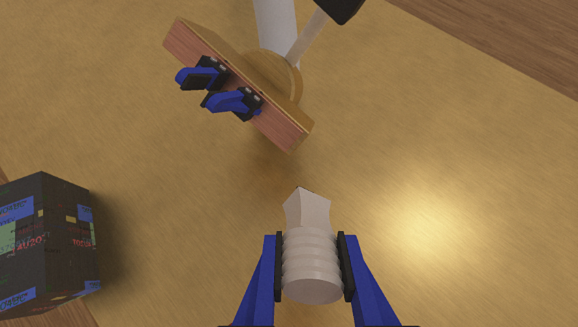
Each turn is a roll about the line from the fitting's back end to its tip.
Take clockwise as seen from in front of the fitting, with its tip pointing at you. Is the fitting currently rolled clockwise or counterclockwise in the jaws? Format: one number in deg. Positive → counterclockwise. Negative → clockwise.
31.6
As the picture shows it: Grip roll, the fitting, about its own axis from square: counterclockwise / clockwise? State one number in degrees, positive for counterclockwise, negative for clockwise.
-31.6
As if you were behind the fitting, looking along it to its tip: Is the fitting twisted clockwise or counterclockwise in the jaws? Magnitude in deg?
Clockwise, 31.6°
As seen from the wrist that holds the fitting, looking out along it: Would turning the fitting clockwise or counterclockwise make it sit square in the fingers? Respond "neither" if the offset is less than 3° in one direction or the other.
Counterclockwise
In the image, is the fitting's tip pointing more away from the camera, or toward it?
Away
